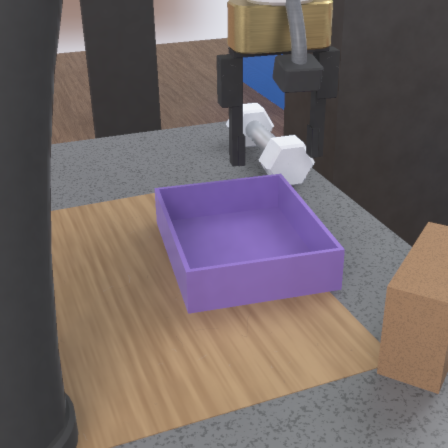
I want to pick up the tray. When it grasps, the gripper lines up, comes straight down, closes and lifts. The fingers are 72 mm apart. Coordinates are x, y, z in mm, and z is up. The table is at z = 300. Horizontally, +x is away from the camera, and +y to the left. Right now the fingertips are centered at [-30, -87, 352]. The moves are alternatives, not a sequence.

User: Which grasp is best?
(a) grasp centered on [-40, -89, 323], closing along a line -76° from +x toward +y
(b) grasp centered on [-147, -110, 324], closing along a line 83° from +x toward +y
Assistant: (b)

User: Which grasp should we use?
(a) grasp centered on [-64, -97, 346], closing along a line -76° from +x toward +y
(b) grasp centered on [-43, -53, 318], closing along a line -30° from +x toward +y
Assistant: (b)

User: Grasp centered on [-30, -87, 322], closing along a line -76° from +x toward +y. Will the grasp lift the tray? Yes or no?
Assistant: No
